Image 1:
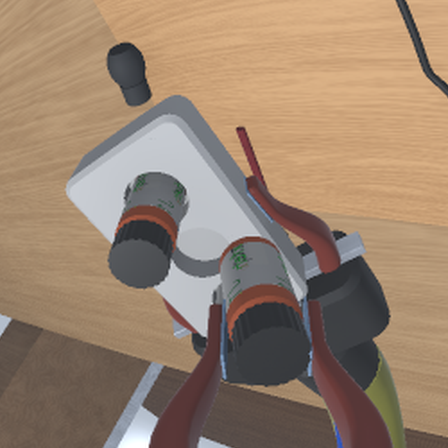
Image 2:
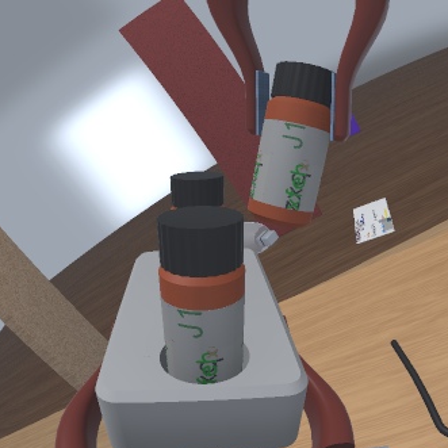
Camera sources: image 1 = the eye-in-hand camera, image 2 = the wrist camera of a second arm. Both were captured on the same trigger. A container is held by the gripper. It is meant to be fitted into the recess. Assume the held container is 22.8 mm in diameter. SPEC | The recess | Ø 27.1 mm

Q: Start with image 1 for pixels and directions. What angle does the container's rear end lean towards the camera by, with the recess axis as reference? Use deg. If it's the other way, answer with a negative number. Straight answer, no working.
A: 9

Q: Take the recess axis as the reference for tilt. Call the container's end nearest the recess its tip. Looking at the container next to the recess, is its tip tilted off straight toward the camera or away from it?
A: Its tip is tilted off away from the camera.

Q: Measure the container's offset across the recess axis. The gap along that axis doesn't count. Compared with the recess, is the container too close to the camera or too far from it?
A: Too close

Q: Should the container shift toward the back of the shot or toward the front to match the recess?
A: Toward the back

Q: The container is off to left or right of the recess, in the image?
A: Right
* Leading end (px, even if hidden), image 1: (250, 261)
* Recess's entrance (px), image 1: (201, 253)
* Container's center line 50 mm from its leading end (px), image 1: (271, 347)
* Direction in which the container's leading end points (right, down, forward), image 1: [-0.15, -0.56, 0.82]
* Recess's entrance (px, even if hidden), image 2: (201, 303)
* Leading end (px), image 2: (278, 220)
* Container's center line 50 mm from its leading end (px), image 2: (305, 83)
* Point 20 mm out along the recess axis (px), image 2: (200, 253)
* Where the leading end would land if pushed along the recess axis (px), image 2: (273, 295)
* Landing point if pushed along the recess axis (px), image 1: (250, 217)
